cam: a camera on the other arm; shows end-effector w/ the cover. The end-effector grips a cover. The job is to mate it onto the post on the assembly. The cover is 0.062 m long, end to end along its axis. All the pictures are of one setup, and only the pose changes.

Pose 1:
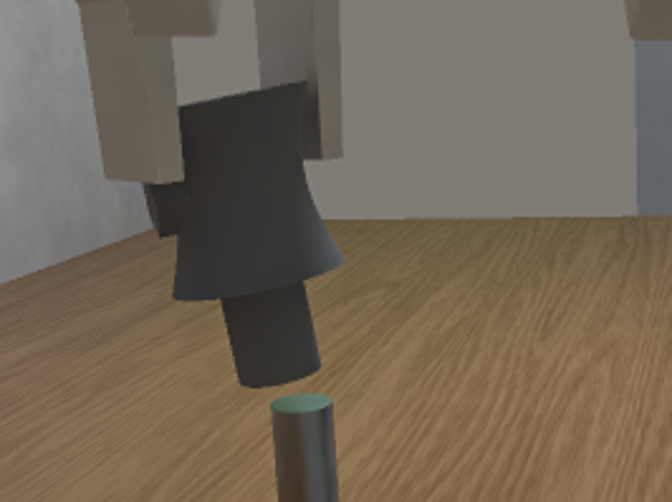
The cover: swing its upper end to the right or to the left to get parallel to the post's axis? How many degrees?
Right, 8 deg
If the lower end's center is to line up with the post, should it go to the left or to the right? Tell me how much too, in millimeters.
Right, 4.2 mm
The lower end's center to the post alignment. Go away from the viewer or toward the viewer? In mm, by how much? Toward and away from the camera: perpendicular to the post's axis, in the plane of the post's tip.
Away, 2.3 mm
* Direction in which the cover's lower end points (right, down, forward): [0.19, 0.97, 0.17]

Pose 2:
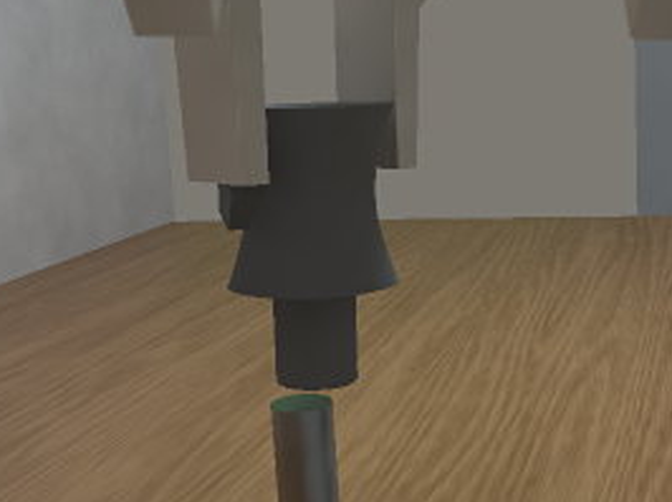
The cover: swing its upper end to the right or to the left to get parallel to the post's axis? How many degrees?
Left, 2 deg
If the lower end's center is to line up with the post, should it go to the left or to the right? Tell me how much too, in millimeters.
Left, 3.9 mm
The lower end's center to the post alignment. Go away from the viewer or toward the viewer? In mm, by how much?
Toward, 2.9 mm
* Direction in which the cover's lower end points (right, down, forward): [0.03, 0.99, 0.16]

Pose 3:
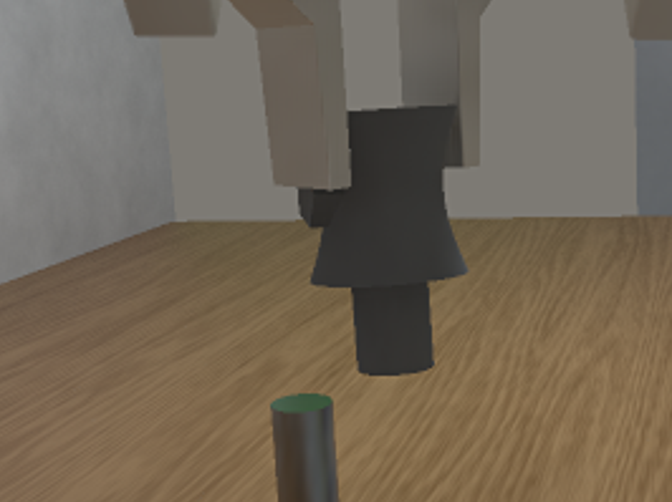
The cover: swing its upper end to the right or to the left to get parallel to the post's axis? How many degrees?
Right, 1 deg
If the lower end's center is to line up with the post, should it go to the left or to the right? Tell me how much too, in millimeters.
Left, 22.3 mm
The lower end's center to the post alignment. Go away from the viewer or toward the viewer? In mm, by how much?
Toward, 19.6 mm
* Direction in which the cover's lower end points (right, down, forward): [0.07, 0.99, 0.10]
